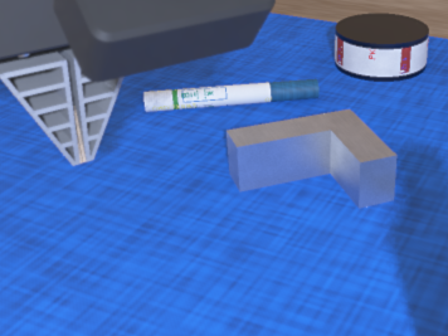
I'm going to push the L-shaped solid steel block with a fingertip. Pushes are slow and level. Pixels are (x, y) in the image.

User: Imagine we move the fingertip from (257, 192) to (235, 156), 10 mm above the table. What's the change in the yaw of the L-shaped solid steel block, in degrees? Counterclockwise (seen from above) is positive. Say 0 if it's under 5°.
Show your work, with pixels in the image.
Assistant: In the image, it goes mostly up.
The center of mass is at (318, 154). Projected to the push's height, it's at (318, 163).
The push's line passes left of the center of mass.
Pushing up, left of the center of mass, turns it clockwise.
Answer: -38
